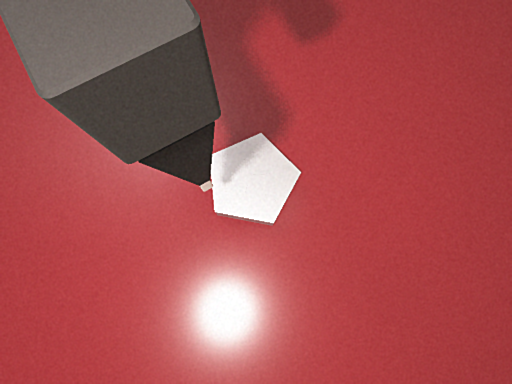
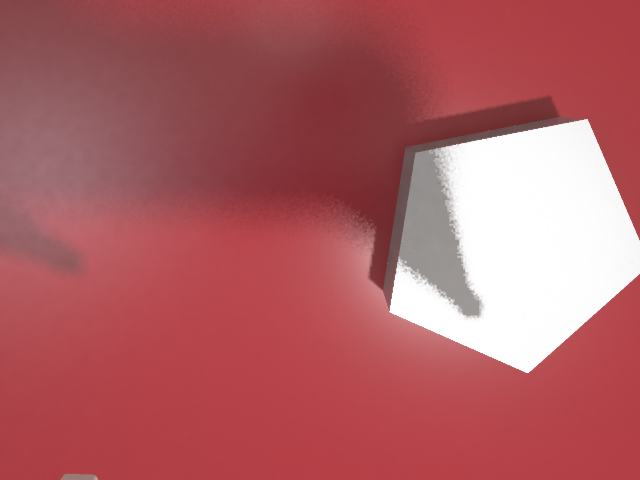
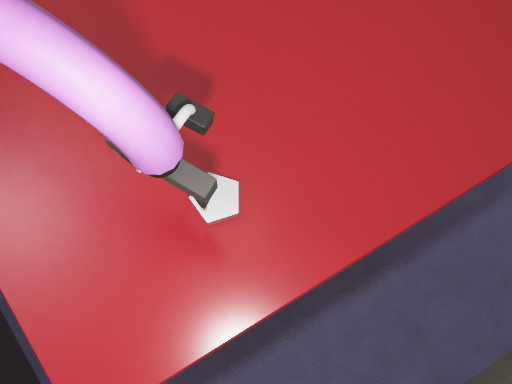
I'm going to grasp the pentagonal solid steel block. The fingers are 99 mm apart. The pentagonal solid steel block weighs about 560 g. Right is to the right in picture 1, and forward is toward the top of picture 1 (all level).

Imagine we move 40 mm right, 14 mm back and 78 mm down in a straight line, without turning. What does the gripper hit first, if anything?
The pentagonal solid steel block
